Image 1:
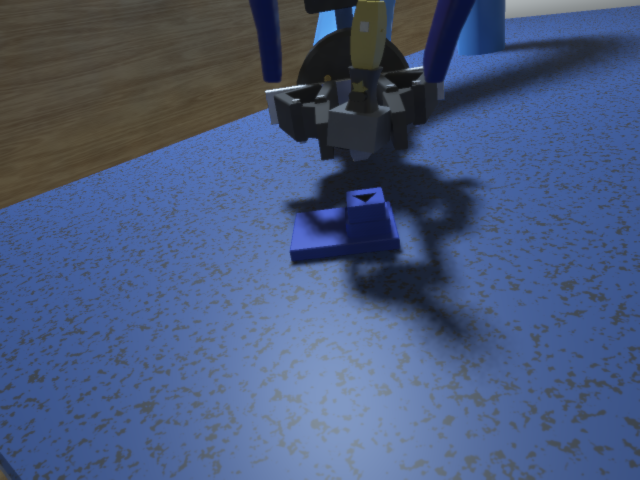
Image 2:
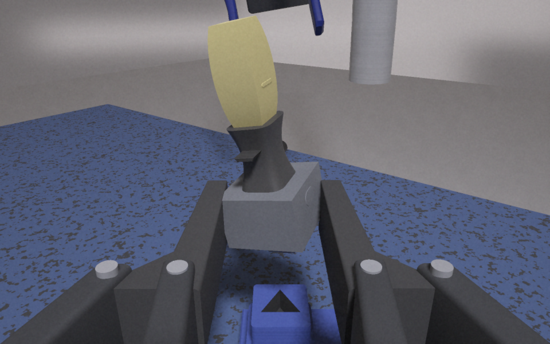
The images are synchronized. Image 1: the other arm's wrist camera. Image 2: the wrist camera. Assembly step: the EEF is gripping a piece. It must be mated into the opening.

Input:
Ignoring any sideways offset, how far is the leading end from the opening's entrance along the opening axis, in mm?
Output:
22.7 mm

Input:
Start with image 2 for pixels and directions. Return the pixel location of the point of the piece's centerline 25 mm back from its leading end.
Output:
(269, 182)

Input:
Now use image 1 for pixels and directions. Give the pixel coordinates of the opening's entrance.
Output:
(364, 196)

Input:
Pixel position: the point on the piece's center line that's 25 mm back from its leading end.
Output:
(361, 110)

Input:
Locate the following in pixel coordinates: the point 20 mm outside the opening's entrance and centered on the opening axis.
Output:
(360, 162)

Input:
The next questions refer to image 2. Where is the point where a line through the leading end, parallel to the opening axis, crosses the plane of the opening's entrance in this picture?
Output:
(284, 301)

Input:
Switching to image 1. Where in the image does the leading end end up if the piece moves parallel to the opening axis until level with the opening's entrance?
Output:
(362, 198)

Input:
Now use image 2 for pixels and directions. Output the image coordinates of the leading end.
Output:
(284, 247)

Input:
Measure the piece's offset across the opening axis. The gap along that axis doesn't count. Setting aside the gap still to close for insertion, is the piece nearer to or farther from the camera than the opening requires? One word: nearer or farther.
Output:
farther

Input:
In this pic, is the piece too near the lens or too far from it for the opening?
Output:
Too far

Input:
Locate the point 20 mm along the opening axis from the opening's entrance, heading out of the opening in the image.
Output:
(280, 257)

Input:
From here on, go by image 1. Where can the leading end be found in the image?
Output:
(357, 158)

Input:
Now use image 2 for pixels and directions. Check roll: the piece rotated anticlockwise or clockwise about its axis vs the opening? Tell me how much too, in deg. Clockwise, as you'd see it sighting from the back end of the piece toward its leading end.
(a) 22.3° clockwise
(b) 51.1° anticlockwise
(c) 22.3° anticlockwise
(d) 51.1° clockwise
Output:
a

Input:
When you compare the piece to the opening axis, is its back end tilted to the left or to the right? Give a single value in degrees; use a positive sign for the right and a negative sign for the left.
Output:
-11.5

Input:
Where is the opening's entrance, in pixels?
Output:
(280, 304)

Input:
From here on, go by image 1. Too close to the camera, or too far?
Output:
Too close.

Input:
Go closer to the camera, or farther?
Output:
Farther.

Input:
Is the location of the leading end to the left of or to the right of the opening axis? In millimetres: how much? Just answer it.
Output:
1.4 mm left
